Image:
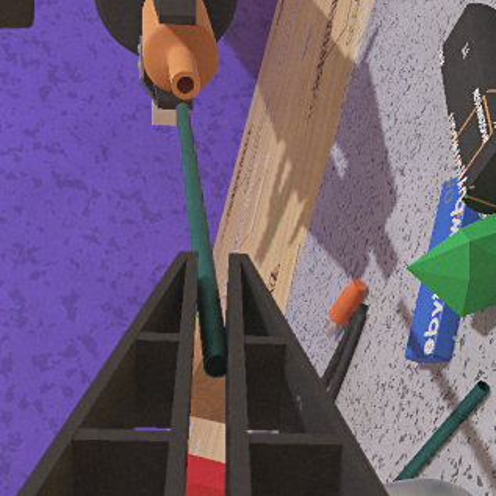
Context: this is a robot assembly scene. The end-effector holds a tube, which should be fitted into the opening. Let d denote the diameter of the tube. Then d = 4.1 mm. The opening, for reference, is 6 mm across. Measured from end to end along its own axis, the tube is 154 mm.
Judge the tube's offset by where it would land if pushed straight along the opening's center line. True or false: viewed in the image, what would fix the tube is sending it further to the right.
True
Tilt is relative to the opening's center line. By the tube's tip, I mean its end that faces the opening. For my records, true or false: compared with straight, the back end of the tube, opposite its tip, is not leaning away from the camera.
True
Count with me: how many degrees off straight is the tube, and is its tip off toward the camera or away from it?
5 degrees, away from the camera.
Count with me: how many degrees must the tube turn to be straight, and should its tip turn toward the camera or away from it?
5 degrees, toward the camera.
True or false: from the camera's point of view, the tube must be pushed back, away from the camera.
False
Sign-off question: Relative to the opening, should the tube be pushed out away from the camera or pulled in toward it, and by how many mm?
In toward the camera, 2.4 mm
